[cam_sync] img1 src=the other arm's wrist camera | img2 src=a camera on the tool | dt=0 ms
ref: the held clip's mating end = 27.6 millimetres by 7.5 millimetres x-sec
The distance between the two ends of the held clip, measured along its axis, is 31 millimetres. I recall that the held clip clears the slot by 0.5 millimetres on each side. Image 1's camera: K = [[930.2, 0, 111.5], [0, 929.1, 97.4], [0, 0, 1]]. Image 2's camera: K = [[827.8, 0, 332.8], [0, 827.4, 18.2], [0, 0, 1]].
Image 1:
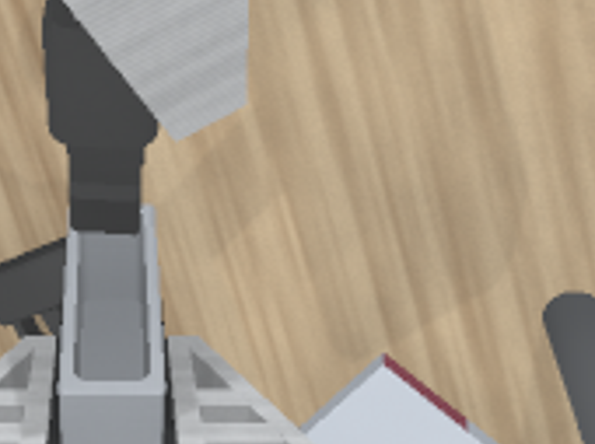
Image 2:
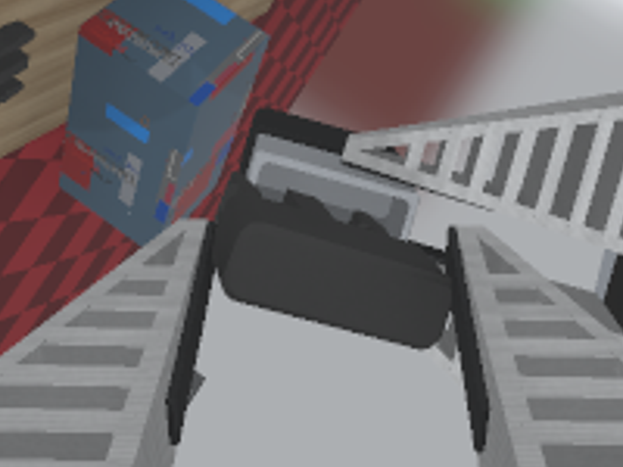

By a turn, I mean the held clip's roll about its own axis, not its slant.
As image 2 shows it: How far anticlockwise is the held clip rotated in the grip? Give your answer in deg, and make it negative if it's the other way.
-20
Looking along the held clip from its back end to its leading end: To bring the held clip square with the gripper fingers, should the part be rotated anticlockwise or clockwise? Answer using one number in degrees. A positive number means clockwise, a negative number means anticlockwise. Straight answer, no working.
-20
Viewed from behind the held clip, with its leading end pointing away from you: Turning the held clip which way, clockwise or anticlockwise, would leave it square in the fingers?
anticlockwise
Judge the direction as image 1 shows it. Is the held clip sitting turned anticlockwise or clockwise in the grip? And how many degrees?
clockwise, 20°
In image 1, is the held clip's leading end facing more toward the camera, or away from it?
away
